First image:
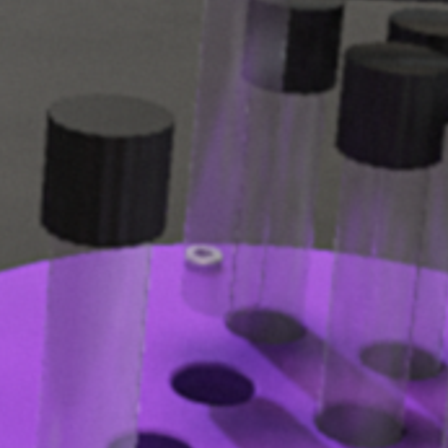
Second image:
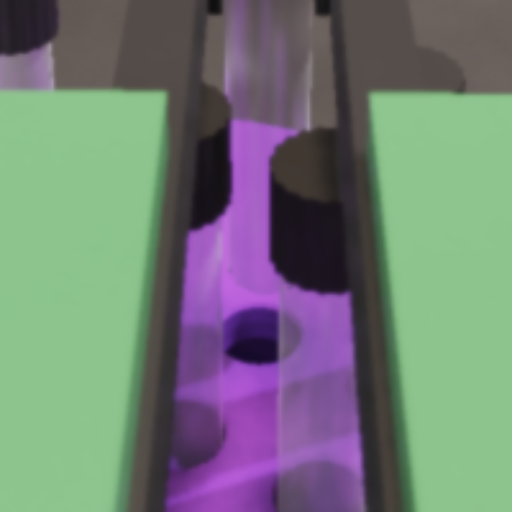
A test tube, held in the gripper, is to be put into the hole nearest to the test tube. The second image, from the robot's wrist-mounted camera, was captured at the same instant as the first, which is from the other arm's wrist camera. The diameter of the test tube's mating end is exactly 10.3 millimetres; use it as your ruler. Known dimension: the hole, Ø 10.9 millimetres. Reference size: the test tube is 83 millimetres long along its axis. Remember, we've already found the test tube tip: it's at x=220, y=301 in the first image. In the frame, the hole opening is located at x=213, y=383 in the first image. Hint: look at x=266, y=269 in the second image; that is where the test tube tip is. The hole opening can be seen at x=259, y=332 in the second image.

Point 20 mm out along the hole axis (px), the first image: x=227, y=233
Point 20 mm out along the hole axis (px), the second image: x=259, y=210
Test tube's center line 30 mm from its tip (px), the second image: x=268, y=72
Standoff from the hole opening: 11 mm
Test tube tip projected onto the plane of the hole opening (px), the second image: x=266, y=333
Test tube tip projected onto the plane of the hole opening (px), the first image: x=212, y=379

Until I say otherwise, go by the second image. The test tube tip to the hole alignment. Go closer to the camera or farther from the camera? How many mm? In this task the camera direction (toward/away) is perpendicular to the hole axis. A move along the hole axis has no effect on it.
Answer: 0 mm

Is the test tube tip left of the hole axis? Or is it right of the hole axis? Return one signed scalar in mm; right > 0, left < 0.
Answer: 1
